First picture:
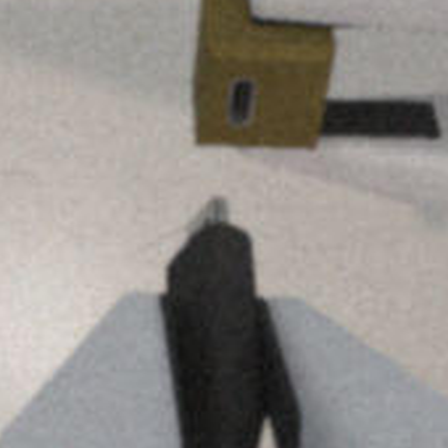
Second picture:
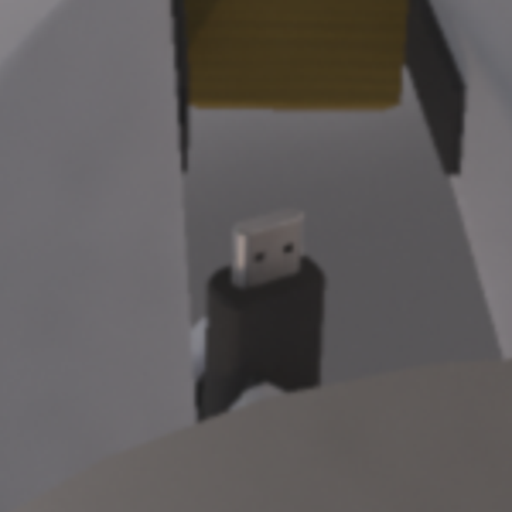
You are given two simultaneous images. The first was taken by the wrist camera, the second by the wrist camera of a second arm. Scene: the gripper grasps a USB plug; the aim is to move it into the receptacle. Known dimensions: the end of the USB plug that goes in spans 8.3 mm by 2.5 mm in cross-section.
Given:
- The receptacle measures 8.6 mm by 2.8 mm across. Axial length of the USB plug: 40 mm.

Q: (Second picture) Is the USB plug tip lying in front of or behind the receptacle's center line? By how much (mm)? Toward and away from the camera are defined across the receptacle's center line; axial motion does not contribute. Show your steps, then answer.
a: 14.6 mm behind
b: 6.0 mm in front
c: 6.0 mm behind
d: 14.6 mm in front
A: The second picture: leading end at [268, 219], receptacle at [273, 55]
The first picture: leading end at [206, 214], receptacle at [241, 102]
Let g be the gap along the axis, d the offset away from the second picture's camera, and s the offset to the right in the second picture
s ≈ 0.2 mm
In the second picture it looks 17.5 mm out along the axis: 0.89 g - 0.45 d = 17.5
In the first picture it looks -6.0 mm across the axis (right is positive): -1.0 d - 0.07 s = -6.0
Solving: g = 22.7 mm, d = 6.0 mm
Final answer: c
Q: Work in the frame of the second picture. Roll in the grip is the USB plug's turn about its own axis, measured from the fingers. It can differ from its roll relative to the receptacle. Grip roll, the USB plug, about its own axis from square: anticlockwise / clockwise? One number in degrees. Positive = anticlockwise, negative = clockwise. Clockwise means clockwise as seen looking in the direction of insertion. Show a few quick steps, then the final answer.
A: Across its leading end, its midline runs from [236, 229] to [300, 210]
Square in the fingers, that would run from [230, 219] to [306, 220]
So it's rolled about 28° clockwise
Final answer: -28
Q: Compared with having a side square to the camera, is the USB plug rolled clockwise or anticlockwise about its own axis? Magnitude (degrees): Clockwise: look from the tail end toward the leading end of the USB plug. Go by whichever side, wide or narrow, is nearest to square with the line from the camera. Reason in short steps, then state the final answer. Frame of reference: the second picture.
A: Across its leading end, its midline runs from [236, 229] to [300, 210]
Square to the camera, that would run from [230, 217] to [307, 222]
So it's rolled about 34° clockwise
Final answer: clockwise, 34°
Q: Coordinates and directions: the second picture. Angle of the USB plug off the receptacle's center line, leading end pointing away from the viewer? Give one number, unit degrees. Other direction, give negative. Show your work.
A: Leading end at [268, 219]
10 mm back along its center line: [265, 299]
If it were straight, that would be at [265, 299]
The difference has a component of 0.0 px toward the viewer
At about 5.53 px/mm, that's 0.0 / 5.53 = 0.0 mm
Its tail end leans asin(0.0 / 10) = 0° that way
Final answer: 0
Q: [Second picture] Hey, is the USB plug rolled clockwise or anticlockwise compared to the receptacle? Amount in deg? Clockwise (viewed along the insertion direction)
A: clockwise, 28°
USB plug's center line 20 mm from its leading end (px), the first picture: [212, 331]
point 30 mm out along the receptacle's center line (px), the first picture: [255, 252]
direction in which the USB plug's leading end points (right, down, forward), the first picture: [0.05, -0.69, 0.72]
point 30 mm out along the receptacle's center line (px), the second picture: [263, 312]
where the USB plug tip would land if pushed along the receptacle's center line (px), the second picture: [276, 28]
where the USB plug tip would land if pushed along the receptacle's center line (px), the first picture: [200, 104]
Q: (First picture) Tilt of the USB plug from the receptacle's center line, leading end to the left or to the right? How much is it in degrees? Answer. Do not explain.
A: 0°
